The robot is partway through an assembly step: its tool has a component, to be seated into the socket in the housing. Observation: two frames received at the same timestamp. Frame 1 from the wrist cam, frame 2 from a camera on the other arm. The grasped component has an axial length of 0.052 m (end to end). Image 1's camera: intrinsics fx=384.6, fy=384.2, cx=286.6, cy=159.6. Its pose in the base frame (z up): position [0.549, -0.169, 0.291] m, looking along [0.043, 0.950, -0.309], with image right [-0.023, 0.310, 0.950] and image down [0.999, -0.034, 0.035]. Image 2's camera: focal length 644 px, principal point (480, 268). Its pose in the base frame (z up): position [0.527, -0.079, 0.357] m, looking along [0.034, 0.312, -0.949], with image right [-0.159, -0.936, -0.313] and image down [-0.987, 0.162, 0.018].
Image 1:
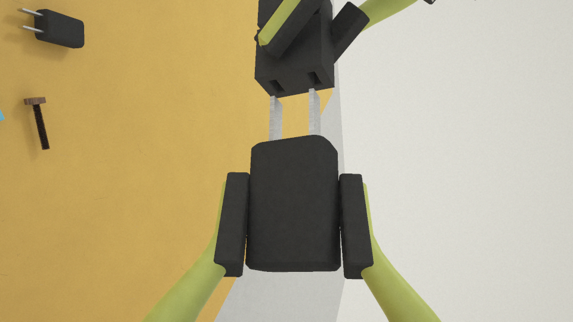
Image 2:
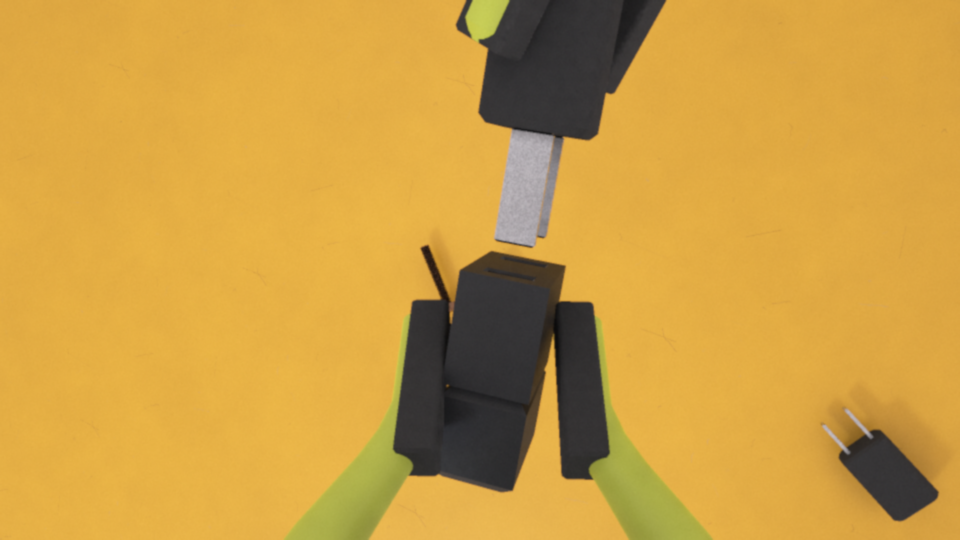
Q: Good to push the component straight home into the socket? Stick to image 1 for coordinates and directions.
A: Yes. It's lined up and straight, so slide it straight in.
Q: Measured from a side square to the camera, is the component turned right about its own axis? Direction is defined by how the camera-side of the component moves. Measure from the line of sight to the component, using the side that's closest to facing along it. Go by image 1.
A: No
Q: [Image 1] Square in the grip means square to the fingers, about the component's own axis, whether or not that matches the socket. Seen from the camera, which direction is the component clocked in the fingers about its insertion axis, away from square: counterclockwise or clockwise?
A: counterclockwise
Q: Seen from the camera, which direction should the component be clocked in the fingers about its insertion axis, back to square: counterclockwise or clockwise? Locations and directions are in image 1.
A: clockwise
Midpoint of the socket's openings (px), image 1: (295, 82)
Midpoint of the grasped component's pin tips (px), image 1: (295, 96)
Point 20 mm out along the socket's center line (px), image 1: (294, 141)
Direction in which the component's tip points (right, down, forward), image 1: [0.02, -0.94, 0.34]
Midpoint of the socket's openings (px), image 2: (517, 267)
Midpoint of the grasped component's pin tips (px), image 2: (521, 239)
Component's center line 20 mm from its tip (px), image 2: (543, 114)
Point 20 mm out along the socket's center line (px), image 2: (538, 145)
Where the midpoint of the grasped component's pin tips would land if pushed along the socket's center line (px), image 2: (516, 267)
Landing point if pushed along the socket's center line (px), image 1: (295, 83)
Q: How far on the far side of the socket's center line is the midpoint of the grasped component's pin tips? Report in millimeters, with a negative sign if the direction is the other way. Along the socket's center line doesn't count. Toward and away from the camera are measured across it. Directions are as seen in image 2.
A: 0.0
